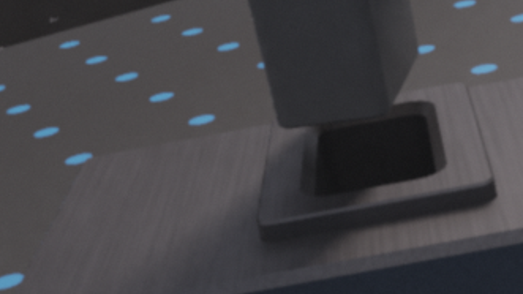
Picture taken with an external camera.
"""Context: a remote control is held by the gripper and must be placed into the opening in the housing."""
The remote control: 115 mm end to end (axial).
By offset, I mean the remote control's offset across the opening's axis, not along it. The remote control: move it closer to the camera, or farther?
Closer
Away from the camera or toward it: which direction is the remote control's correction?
Toward the camera.
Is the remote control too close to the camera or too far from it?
Too far
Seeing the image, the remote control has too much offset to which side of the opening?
The left
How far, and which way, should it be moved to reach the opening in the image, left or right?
1.1 mm right
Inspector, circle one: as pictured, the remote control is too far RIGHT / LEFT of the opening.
Left
